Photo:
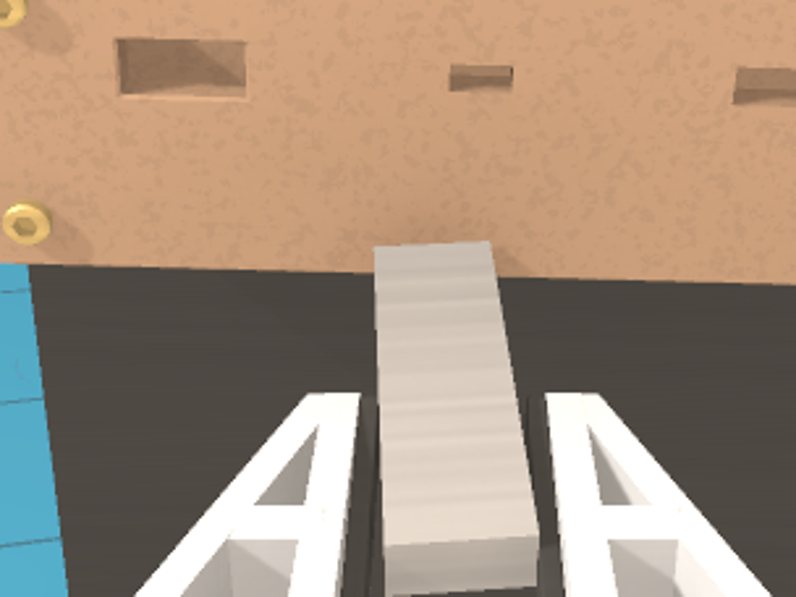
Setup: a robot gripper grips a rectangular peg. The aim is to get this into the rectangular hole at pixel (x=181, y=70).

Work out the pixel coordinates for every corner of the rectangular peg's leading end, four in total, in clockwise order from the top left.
(373, 246), (489, 241), (489, 284), (375, 290)

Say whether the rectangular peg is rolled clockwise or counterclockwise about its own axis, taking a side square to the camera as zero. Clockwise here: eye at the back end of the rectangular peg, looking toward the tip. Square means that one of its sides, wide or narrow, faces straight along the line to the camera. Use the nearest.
Clockwise

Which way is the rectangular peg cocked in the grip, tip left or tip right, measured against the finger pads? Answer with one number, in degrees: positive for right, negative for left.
-4.6

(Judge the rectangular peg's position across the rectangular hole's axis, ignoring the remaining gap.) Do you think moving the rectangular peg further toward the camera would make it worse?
No

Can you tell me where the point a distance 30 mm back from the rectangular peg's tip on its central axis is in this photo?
(458, 533)

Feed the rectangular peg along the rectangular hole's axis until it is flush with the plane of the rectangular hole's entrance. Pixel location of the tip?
(432, 261)

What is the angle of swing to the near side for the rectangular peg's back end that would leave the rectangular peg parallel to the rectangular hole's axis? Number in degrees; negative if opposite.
+1.5

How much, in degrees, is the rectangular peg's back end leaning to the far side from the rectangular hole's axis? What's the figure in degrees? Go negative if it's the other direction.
+1.5

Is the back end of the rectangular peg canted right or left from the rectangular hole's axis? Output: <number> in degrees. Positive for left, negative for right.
-5.0

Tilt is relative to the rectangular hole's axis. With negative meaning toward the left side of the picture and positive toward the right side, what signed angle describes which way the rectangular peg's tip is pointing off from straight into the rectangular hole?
-5.0°

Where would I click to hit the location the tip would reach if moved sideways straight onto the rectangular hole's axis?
(180, 74)

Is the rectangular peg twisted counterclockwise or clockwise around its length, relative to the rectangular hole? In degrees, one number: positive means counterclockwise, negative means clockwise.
+1.9
